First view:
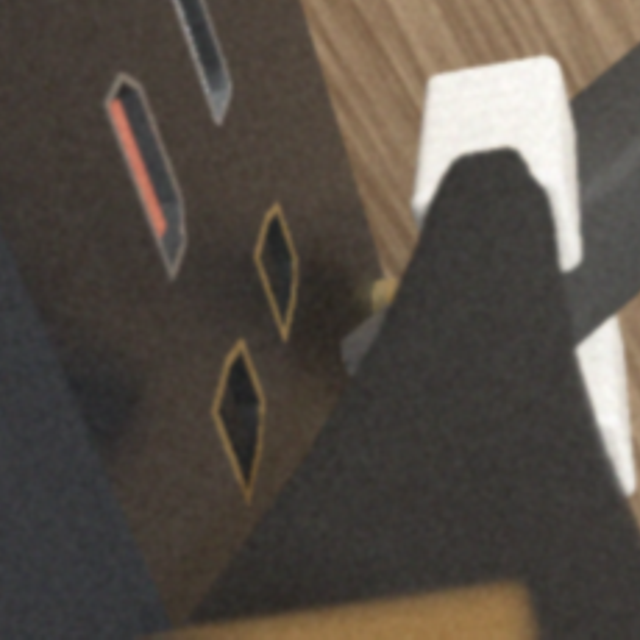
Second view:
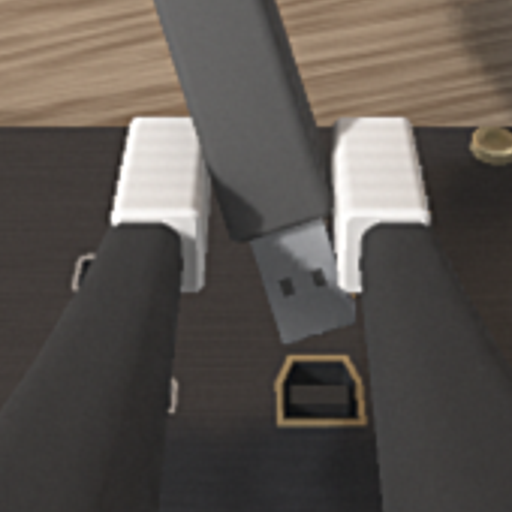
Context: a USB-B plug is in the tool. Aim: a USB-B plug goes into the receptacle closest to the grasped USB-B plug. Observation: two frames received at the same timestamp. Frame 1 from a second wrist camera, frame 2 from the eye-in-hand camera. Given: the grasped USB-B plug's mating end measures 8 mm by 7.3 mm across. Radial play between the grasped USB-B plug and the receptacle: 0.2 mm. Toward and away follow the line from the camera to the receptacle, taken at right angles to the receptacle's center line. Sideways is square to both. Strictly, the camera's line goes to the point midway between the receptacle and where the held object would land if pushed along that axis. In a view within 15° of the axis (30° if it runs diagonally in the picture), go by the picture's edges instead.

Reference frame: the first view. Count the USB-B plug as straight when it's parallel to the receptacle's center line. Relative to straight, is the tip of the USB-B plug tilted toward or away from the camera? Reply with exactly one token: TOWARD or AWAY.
TOWARD
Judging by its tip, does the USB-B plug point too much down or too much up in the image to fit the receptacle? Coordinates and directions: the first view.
down
